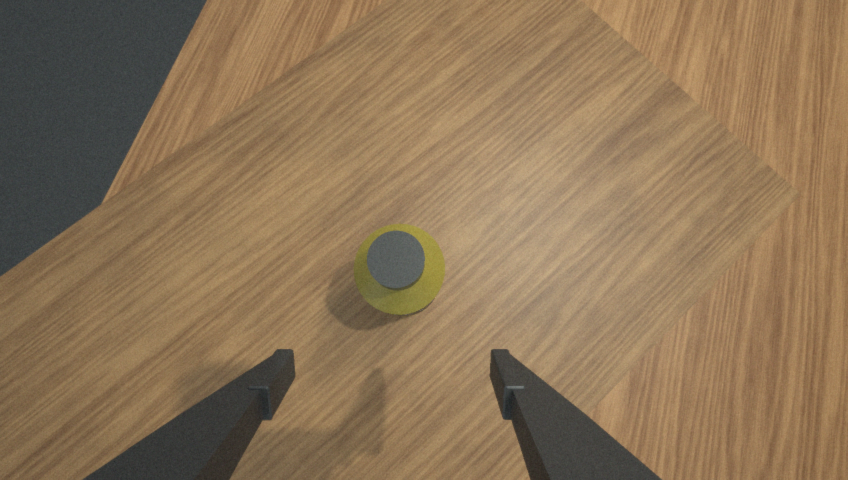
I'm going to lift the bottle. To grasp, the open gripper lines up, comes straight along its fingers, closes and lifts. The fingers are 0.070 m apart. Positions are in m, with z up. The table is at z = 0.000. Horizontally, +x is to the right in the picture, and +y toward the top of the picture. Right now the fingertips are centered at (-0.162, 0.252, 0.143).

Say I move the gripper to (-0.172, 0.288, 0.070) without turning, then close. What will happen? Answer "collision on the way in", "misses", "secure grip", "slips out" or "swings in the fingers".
secure grip

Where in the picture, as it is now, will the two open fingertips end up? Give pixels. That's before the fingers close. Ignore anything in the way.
(324, 284) and (447, 284)
